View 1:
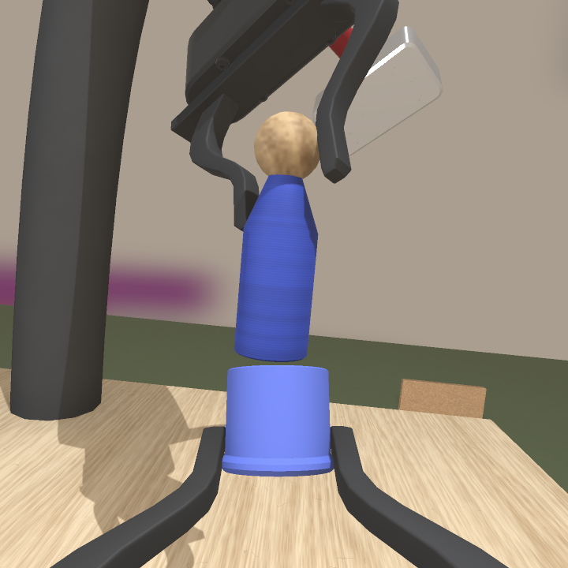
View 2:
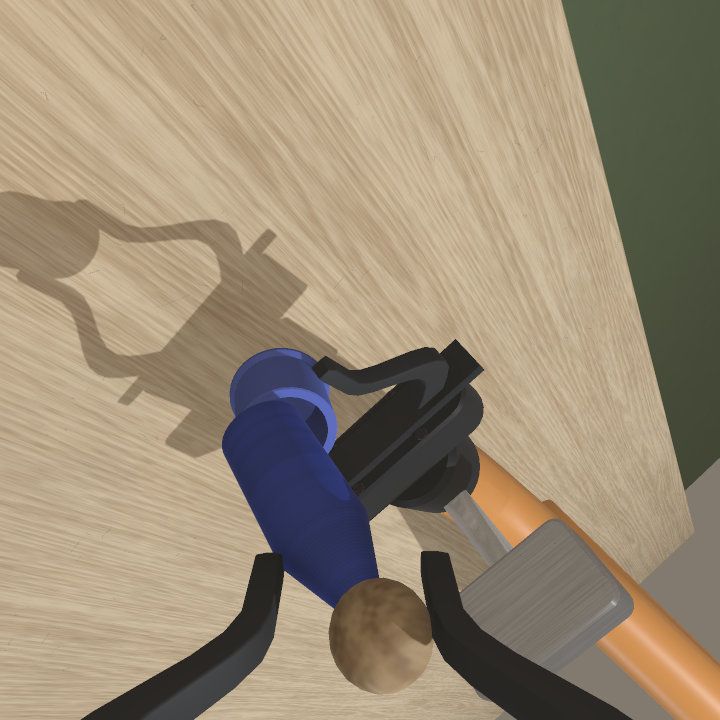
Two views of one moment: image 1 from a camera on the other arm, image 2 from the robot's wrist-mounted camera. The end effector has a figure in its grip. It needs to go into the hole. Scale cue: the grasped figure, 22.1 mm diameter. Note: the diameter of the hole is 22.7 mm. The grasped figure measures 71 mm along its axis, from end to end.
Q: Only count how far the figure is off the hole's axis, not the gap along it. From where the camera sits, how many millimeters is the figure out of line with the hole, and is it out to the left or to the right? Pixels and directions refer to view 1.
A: 2.2 mm, to the left
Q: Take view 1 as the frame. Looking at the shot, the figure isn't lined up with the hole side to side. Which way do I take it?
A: Right
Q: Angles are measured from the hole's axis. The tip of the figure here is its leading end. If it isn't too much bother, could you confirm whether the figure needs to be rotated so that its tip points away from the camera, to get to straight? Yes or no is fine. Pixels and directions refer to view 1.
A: No
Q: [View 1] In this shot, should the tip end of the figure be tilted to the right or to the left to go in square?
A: It should be tilted to the right.
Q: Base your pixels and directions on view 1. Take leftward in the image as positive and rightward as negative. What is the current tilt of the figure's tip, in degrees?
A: 4.6°
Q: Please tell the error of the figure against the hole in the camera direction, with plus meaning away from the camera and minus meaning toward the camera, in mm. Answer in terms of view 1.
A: +8.1 mm
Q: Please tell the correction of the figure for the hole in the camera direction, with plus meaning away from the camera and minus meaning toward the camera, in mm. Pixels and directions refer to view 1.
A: -8.1 mm
